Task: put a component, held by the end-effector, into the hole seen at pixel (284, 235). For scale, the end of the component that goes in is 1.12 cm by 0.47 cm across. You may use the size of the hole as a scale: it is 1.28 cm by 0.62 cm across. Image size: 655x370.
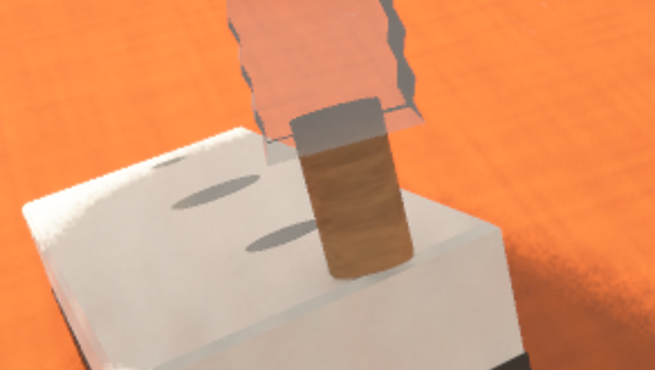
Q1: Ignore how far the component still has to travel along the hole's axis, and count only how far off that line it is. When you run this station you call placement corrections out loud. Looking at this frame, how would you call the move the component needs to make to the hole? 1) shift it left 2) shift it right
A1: 1
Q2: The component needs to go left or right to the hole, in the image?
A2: Left
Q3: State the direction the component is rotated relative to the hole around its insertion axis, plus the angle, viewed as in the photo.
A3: clockwise, 19°
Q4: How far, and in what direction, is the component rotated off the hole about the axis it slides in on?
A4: 19 degrees clockwise
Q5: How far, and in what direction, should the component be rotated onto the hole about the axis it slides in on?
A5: 19 degrees counterclockwise
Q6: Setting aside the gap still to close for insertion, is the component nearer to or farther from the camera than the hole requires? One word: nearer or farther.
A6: nearer
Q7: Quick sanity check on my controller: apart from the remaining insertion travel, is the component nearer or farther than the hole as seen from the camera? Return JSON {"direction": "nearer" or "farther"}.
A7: {"direction": "nearer"}
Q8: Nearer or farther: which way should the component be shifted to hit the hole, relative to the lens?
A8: Farther
